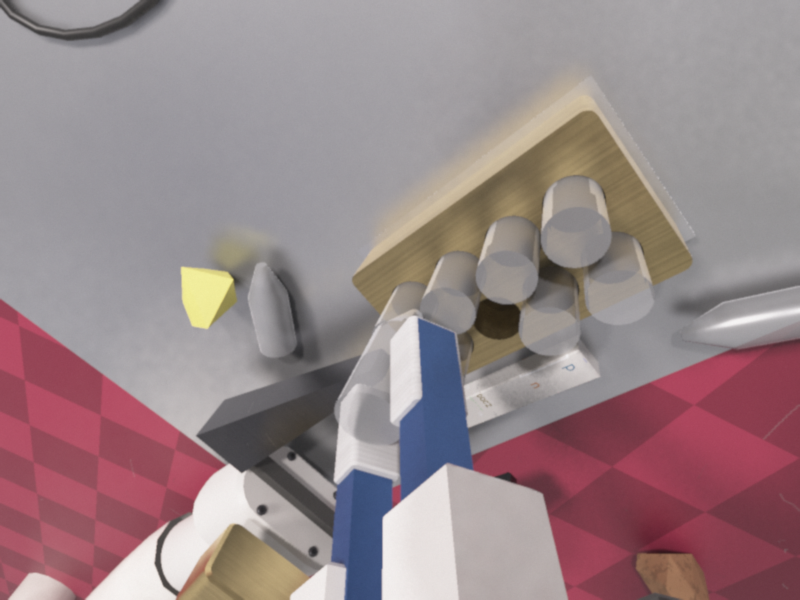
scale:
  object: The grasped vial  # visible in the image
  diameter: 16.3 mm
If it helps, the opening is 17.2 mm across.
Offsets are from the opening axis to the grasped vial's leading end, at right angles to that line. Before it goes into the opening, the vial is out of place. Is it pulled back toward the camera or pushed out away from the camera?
Pulled back

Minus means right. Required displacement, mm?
-24.4 mm

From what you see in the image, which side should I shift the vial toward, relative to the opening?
The right

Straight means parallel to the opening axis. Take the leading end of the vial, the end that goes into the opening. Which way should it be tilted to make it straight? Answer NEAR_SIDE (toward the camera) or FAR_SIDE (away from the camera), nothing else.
FAR_SIDE

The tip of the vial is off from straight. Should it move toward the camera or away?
away
